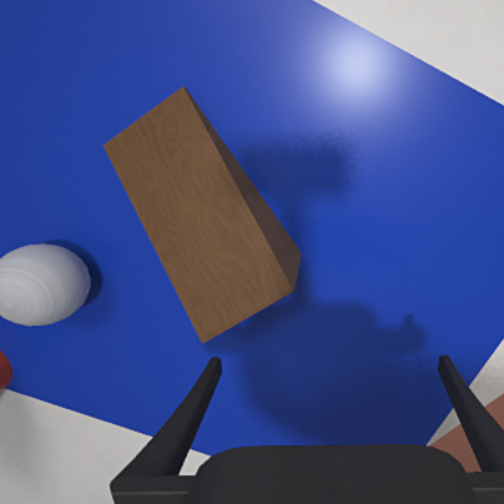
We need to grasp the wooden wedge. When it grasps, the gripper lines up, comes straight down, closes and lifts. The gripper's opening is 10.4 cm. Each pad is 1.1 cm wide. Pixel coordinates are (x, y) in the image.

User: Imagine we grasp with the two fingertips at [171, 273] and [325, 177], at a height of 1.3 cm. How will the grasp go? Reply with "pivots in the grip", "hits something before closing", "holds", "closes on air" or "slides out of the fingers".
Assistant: holds
